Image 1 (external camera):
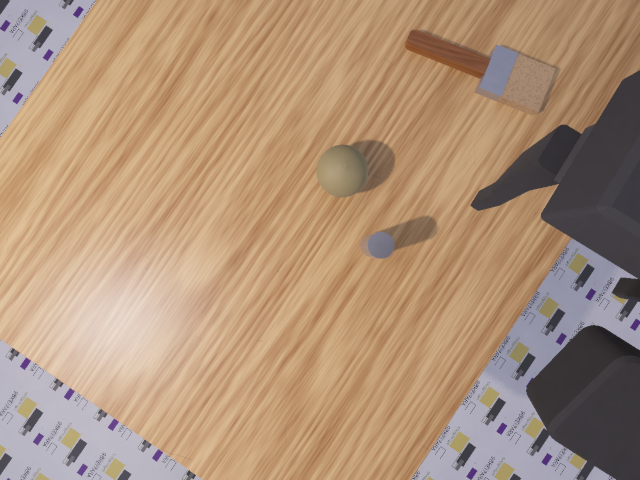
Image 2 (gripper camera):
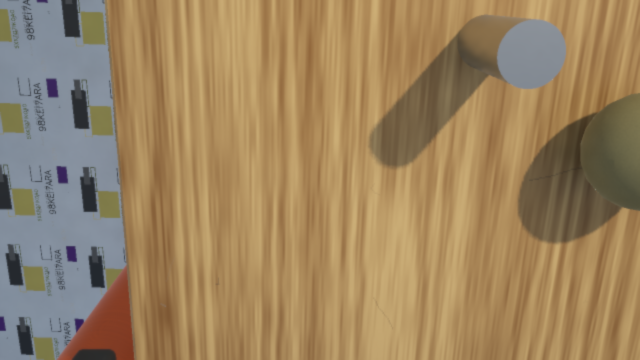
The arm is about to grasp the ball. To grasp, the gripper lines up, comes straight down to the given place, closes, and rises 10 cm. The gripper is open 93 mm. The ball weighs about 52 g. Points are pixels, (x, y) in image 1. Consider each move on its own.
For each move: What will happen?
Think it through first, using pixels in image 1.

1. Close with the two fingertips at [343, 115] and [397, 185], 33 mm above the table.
Way in: clear.
Between the pads: nothing. They close 3 mm to the side of it.
Answer: The fingers miss it, and close on air.

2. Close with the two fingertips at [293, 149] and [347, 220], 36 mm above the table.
Way in: clear.
The fingers overlap it by 8 mm from their tips.
They meet a corner or a slope.
That's too steep for friction to hold.
Answer: It slips out as the fingers close.

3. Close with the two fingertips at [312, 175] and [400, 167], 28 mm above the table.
Way in: clear.
The fingers overlap it by 27 mm from their tips.
Width at the pads: 54 mm
Once gripped, the pads press on it head-on.
Weight: about 52 g
Center of mass: [342, 171], 2 mm horizontally from the middle of where it's gripped
The pads can hold that.
Answer: It's held firmly, and lifts cleanly.

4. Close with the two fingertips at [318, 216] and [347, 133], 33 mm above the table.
Way in: clear.
The fingers overlap it by 22 mm from their tips.
Width at the pads: 52 mm
Once gripped, the pads press on it about 15° from head-on.
Weight: about 52 g
Center of mass: [342, 171], 8 mm horizontally from the middle of where it's gripped
The pads can hold that.
Answer: It's held firmly, and lifts cleanly.

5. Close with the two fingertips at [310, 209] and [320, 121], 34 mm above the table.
Way in: clear.
The fingers overlap it by 9 mm from their tips.
They only catch its edge, so the first finger pushes it aside.
Answer: A finger catches its edge, and pushes it aside.

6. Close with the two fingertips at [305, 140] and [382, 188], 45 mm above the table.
Way in: clear.
The fingers overlap it by 10 mm from their tips.
They meet a corner or a slope.
That's too steep for friction to hold.
Answer: It slips out of the fingers as they lift.

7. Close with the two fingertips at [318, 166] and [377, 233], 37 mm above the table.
Way in: a finger hits the steel cylinder at [382, 241].
Answer: A finger hits the steel cylinder on the way in.
